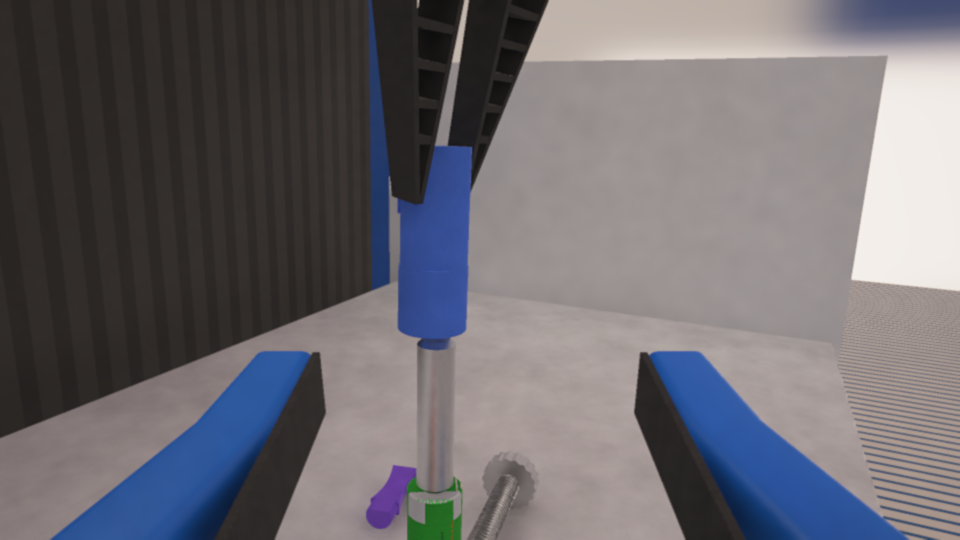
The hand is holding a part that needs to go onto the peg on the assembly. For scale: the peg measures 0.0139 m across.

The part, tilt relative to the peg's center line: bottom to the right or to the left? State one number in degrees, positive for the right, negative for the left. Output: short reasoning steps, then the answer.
Bottom at (432, 328)
50 mm back along its center line: (435, 187)
If it were straight, that would be at (433, 187)
The difference has a component of 2.0 px to the right
At about 2.95 px/mm, that's 2.0 / 2.95 = 0.7 mm
Its tail end leans asin(0.7 / 50) = 1° that way, so its bottom points to the left
So: -1
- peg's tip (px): (436, 338)
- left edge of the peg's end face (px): (422, 338)
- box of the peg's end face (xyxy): [422, 333, 450, 343]
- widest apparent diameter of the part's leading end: 68 px
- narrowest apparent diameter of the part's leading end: 20 px
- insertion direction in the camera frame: [-0.03, 0.97, 0.22]
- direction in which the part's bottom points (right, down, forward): [-0.04, 0.98, 0.21]
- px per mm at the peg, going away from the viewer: 0.9
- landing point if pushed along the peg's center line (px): (432, 337)
